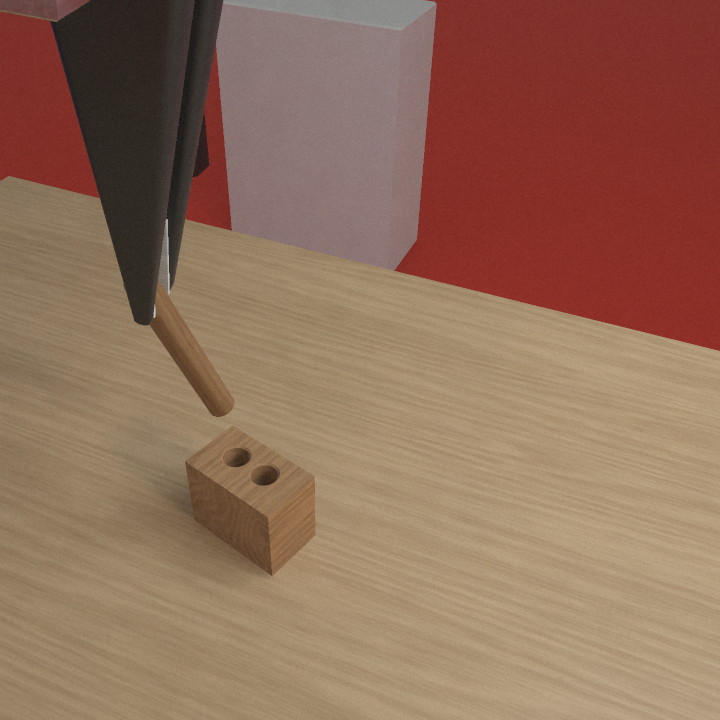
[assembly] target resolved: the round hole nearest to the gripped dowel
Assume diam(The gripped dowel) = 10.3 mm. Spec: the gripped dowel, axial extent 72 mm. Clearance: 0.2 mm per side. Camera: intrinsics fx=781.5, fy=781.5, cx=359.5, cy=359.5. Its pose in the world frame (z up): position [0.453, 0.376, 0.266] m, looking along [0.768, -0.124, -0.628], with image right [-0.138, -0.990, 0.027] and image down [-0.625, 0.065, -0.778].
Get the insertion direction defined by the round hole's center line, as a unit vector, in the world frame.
[0.00, 0.00, -1.00]
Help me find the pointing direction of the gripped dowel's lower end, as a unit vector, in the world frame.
[0.18, -0.28, -0.94]
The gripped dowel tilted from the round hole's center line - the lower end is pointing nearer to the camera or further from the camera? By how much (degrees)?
further, 10°
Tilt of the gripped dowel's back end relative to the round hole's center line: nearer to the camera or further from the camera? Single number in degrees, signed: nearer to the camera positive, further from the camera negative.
+10
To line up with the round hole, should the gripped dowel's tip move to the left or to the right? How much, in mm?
right, 3.3 mm
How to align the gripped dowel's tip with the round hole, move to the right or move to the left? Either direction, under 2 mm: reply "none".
right
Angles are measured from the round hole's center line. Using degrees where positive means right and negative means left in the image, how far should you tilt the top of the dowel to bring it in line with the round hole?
17°
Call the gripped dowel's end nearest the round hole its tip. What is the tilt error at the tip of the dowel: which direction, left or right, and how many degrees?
Right, 17°
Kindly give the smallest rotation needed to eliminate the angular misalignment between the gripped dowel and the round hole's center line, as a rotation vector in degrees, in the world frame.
[17, 11, 0]
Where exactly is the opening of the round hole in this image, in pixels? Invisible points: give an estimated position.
(236, 456)
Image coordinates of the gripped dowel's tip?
(222, 406)
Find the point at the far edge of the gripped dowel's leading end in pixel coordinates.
(221, 398)
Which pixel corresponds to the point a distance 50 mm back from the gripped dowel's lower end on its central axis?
(167, 324)
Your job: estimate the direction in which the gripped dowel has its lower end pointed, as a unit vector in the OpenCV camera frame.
[0.23, 0.60, 0.77]
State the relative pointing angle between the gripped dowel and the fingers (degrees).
24°
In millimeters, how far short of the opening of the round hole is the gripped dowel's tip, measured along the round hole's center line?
26.6 mm
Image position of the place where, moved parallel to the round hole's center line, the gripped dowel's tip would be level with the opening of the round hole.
(227, 455)
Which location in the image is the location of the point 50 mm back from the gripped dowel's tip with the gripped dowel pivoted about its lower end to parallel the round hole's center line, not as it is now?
(210, 298)
